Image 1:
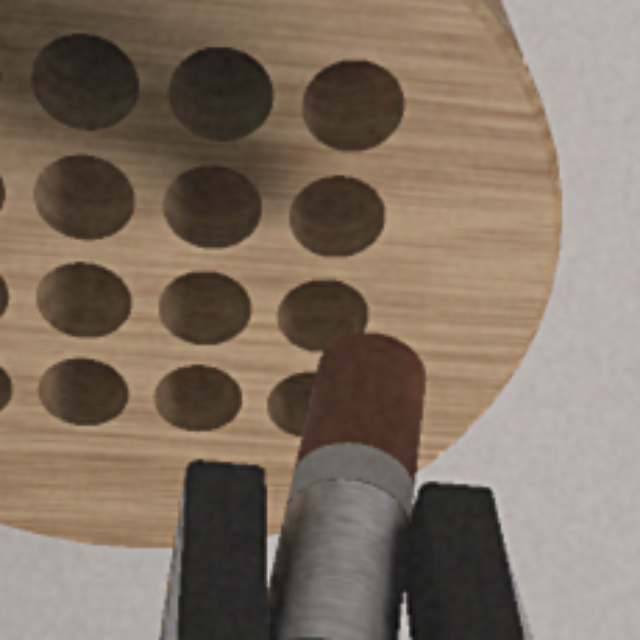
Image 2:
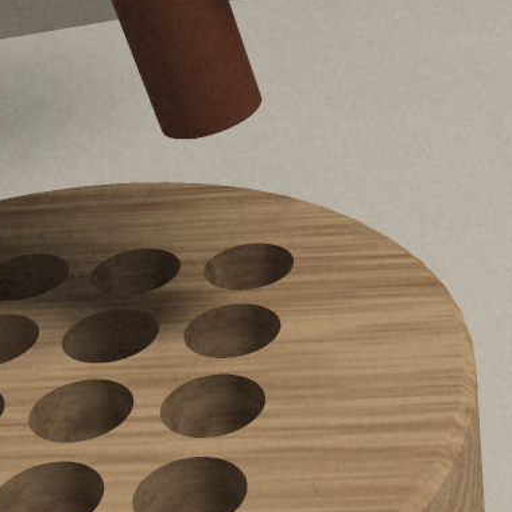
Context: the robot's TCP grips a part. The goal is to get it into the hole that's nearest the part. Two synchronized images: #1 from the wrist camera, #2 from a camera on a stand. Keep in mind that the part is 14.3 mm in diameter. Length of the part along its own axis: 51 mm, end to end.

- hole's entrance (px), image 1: (337, 217)
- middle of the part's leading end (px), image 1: (371, 374)
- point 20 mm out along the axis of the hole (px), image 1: (345, 295)
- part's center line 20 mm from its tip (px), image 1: (354, 479)
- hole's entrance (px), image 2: (232, 330)
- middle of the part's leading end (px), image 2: (212, 116)
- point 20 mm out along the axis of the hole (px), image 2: (212, 213)
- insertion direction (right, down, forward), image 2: [0.09, 0.84, 0.54]
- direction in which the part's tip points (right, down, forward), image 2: [0.26, 0.82, 0.51]
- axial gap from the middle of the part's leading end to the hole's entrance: 35.7 mm
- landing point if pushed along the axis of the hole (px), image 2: (248, 333)
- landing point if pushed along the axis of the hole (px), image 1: (354, 225)
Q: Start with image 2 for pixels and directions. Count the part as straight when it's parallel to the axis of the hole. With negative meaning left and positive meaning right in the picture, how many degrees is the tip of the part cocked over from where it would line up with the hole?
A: 10.0°
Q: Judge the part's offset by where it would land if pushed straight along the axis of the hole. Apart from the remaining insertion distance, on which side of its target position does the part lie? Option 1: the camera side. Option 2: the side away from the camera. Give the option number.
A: 1
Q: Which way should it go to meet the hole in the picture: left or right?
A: Left
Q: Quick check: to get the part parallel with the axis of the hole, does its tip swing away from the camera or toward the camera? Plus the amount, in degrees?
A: 2.6 degrees away
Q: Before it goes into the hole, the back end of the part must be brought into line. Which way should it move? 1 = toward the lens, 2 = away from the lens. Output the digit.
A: 1
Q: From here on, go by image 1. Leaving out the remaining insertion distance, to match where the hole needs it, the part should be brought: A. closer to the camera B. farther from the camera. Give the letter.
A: A
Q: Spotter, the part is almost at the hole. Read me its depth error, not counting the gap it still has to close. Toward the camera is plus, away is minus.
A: -1.8 mm
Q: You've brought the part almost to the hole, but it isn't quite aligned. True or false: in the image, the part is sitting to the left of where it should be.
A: False
